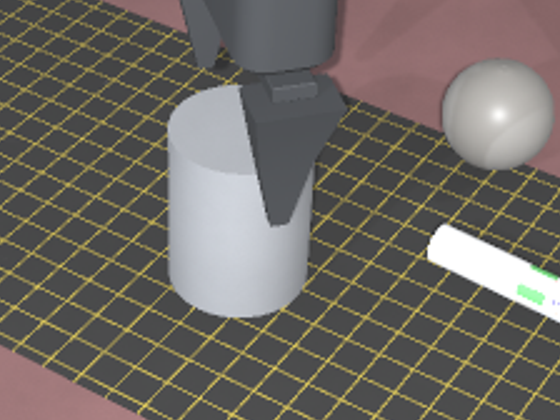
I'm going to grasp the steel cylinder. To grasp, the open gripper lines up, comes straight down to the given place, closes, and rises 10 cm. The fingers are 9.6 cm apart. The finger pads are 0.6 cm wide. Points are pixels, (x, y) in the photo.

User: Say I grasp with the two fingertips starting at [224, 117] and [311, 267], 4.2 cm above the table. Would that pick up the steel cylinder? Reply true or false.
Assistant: true
